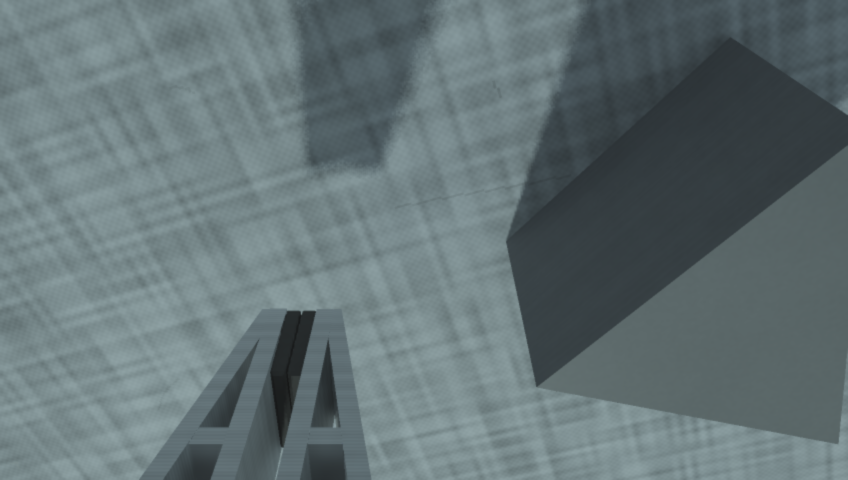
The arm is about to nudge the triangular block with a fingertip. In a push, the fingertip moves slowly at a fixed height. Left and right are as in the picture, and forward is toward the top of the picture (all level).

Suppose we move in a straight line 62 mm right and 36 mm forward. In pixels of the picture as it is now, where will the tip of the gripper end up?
(761, 129)

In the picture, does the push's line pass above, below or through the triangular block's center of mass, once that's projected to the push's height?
Above it

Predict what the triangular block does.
It slides, and turns clockwise by about 35° (seen from above).
